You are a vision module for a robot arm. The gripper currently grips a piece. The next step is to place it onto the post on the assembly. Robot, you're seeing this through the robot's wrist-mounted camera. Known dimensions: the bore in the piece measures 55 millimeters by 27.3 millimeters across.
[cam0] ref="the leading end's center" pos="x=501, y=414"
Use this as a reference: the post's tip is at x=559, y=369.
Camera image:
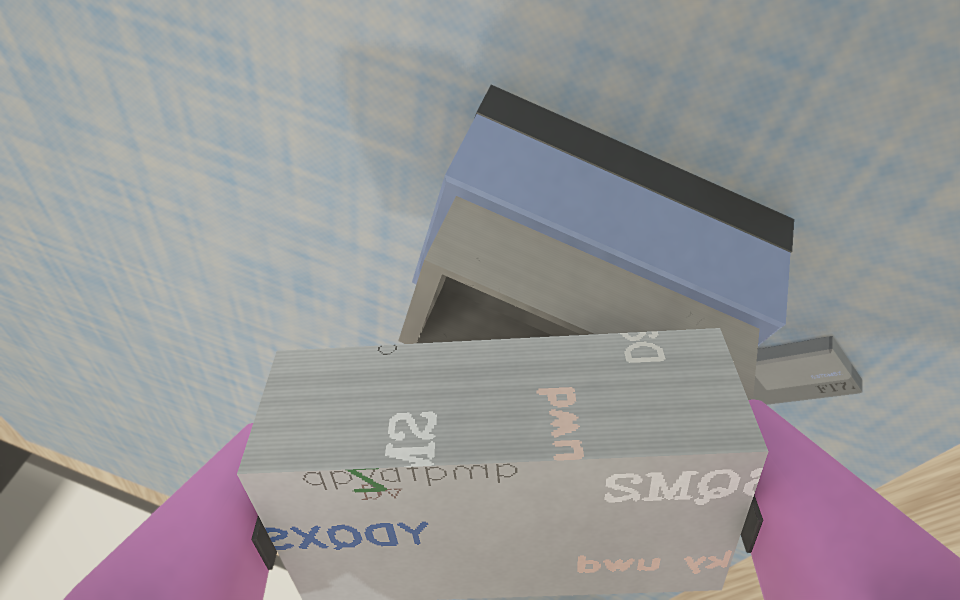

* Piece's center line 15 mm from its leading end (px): x=503, y=502
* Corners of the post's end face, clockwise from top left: x=424, y=259, x=752, y=402, x=670, y=458, x=398, y=341
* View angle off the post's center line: 58°
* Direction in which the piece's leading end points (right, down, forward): [0.00, -0.65, 0.76]
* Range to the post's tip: 11.2 cm
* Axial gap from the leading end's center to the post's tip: 12.5 mm
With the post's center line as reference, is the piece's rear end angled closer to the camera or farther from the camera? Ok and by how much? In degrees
14° closer
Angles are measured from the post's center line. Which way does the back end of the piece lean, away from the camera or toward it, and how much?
Toward the camera, 14 degrees.
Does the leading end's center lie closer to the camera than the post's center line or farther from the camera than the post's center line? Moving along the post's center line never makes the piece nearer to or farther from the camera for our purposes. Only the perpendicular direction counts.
Closer
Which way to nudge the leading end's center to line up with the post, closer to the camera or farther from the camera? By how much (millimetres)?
2.6 mm farther
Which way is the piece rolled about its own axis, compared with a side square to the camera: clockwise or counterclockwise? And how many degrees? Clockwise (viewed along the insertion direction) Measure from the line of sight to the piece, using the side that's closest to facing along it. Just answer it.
2° counterclockwise
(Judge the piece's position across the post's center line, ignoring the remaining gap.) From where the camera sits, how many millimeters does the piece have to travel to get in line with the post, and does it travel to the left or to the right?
6.5 mm, to the right
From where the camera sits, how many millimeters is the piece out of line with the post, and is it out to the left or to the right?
6.5 mm, to the left
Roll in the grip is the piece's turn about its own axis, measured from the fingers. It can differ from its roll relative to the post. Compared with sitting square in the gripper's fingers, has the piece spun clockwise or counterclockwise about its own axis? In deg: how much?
0°
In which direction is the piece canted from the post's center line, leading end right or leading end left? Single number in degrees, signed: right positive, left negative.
-16
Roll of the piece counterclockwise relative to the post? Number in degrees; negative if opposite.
21
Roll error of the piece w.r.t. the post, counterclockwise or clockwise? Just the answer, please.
Counterclockwise
